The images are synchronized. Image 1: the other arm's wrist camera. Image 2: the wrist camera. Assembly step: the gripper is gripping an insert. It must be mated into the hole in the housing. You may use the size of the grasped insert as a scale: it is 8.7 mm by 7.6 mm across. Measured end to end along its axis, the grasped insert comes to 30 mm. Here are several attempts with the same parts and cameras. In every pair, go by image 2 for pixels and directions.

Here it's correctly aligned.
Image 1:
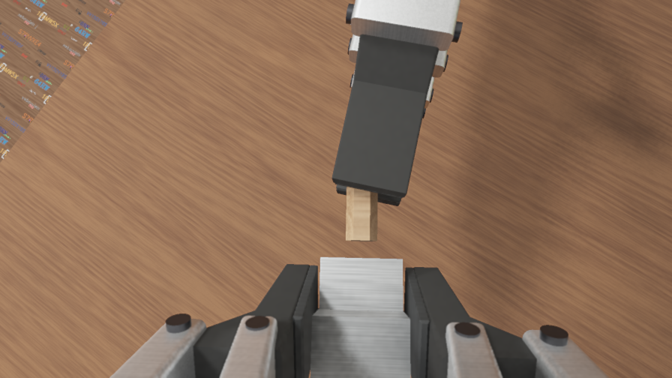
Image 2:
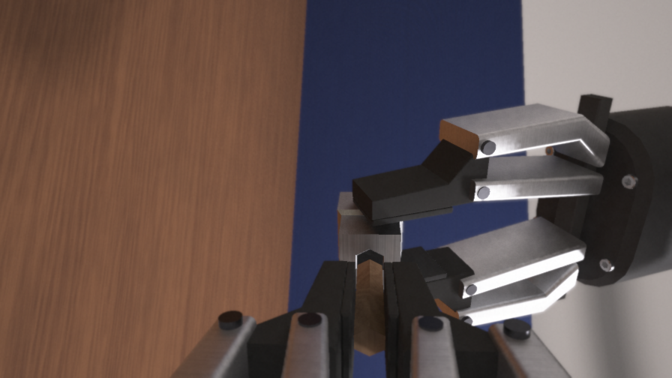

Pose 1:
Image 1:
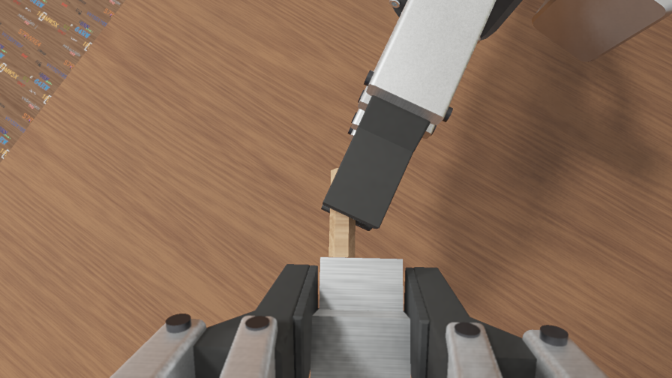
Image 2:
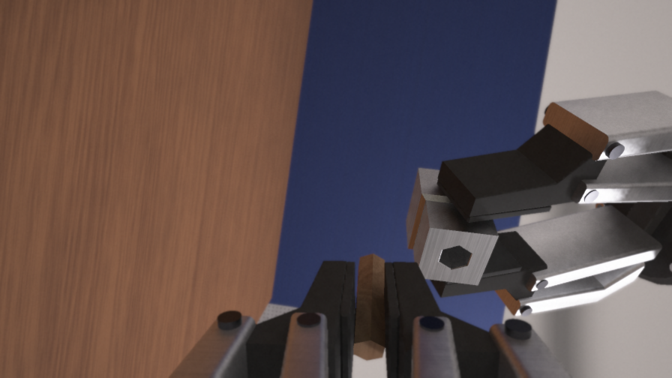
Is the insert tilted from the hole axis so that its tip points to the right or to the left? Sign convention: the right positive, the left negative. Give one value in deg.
0.0
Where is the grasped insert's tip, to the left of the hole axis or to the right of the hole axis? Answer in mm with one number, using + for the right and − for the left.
-24.8
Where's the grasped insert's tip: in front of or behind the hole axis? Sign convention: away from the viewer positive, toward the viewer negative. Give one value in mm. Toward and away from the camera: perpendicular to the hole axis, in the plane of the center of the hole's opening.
0.6
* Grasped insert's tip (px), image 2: (371, 263)
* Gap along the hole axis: 0.1 mm
